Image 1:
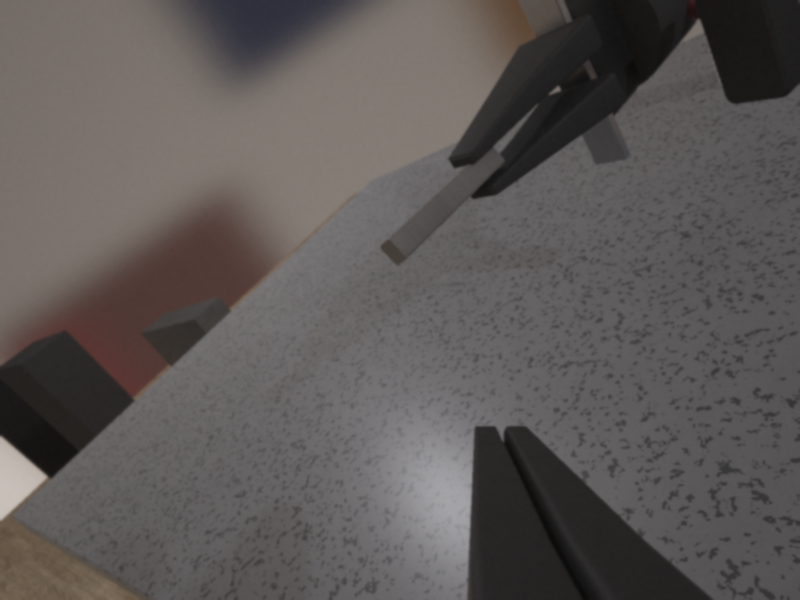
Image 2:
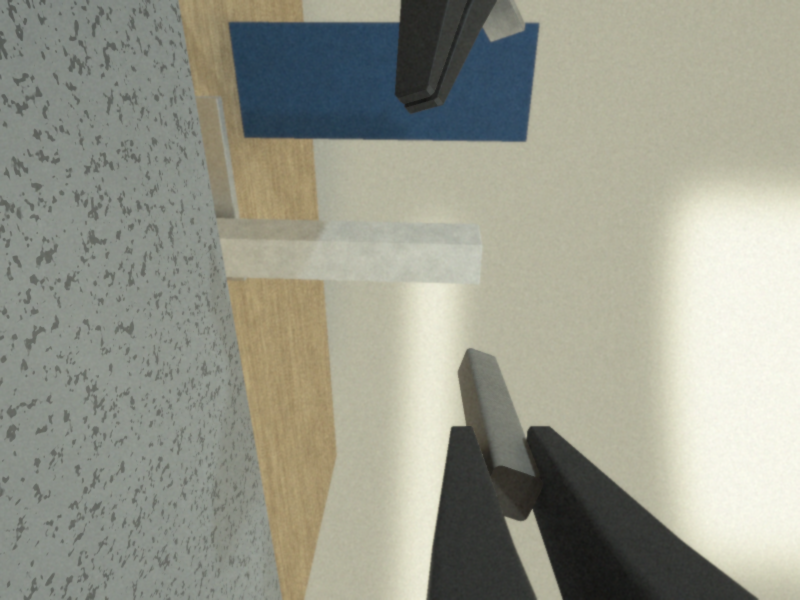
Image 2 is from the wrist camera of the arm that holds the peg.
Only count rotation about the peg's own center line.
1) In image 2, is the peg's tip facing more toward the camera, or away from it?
Away

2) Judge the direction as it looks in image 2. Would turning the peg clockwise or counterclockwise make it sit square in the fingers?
Counterclockwise

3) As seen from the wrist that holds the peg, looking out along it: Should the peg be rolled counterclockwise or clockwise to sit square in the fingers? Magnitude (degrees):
Counterclockwise, 20 degrees

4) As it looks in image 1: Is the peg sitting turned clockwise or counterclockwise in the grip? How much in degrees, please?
Counterclockwise, 20 degrees

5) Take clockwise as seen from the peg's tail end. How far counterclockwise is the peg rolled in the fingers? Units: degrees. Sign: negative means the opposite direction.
-20
